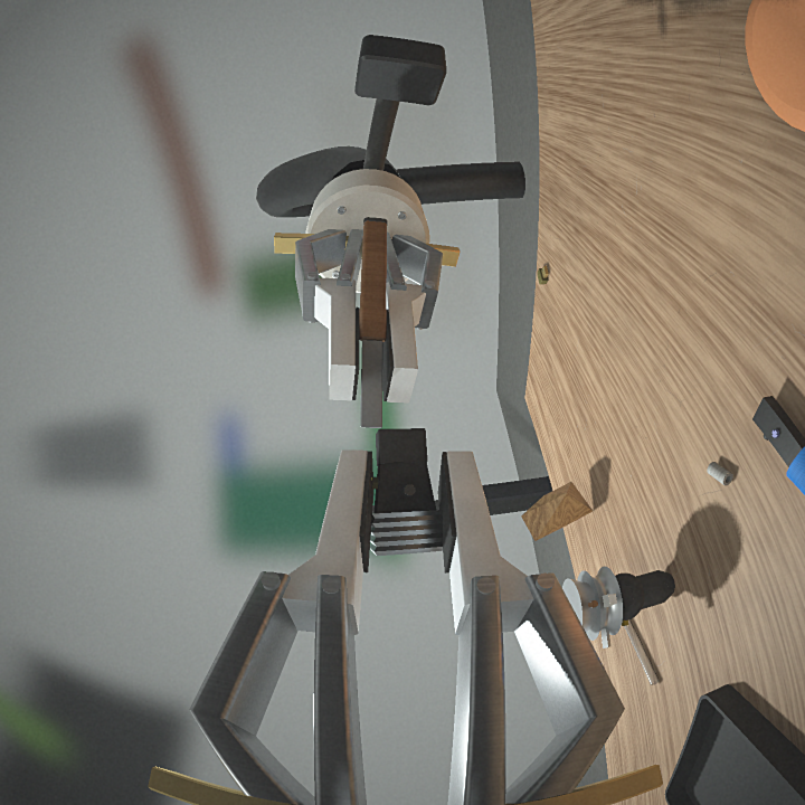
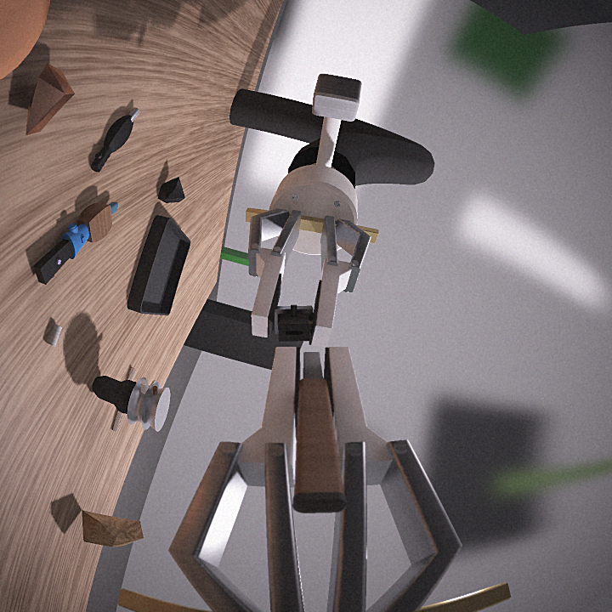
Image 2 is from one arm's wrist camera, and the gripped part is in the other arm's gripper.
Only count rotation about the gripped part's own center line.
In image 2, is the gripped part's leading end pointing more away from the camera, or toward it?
toward
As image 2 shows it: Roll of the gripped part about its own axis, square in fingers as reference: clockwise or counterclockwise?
counterclockwise
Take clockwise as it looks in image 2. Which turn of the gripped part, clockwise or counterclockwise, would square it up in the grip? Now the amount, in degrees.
clockwise, 10 degrees
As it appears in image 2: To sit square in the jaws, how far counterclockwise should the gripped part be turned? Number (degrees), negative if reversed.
-10
